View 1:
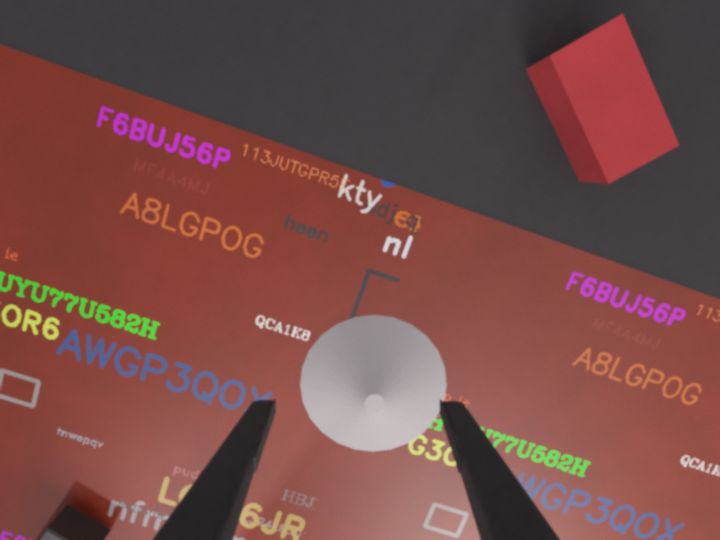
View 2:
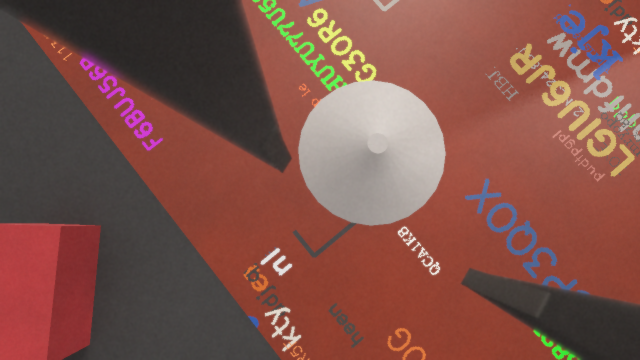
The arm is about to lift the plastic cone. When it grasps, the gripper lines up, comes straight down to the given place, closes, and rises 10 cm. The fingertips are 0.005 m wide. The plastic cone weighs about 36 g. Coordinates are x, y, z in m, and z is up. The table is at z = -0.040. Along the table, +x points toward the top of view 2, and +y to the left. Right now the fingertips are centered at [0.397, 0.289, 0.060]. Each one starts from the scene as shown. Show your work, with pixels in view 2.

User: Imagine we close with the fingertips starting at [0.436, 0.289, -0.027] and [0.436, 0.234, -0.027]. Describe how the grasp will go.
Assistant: Open fingertips: [349, 142] and [458, 142]
Their height above the table: 0.013 m
Way in: a finger hits the plastic cone at [349, 144].
Answer: A finger hits the plastic cone on the way in.

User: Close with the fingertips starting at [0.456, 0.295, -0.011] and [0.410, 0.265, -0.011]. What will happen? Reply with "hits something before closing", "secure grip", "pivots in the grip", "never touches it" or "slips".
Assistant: Open fingertips: [339, 93] and [405, 191]
Their height above the table: 0.029 m
Way in: clear.
Between the pads: nothing. They close 0.007 m short of it.
Answer: never touches it
